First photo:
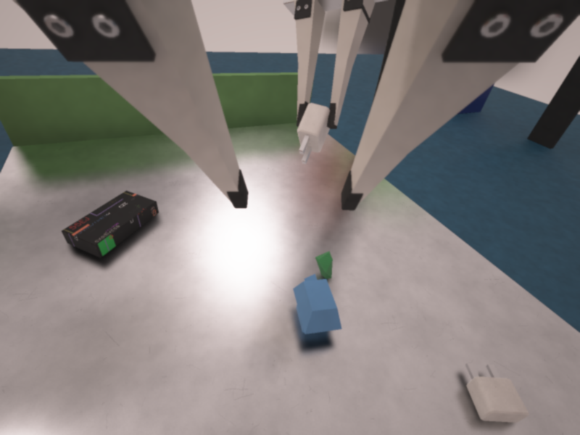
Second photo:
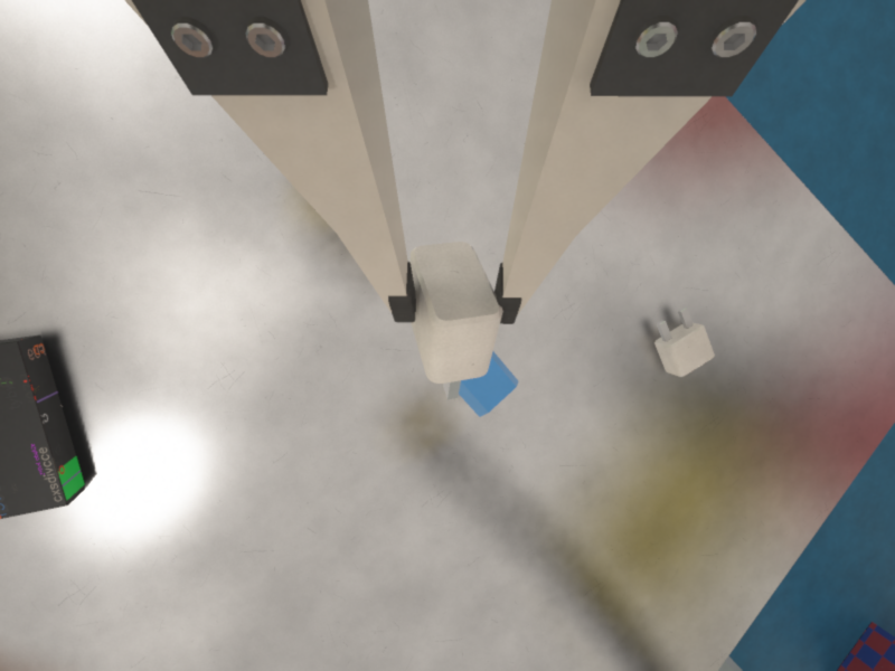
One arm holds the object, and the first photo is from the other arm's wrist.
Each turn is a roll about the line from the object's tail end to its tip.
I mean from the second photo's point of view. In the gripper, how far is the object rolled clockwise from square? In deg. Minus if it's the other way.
-16

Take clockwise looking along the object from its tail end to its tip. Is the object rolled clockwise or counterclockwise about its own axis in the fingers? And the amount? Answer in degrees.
16° counterclockwise

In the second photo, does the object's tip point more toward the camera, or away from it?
Away

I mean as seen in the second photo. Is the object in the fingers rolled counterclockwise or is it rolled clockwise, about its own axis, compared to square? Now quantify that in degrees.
16° counterclockwise
